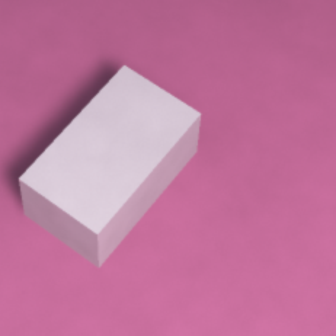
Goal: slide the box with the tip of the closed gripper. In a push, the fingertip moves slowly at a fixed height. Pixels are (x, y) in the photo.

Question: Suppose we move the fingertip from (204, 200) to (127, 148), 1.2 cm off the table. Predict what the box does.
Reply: It slides, and turns counterclockwise by about 25° (seen from above).

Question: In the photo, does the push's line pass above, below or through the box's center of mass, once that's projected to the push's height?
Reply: Above it

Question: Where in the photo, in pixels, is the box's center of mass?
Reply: (111, 164)

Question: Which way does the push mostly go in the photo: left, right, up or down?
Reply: left
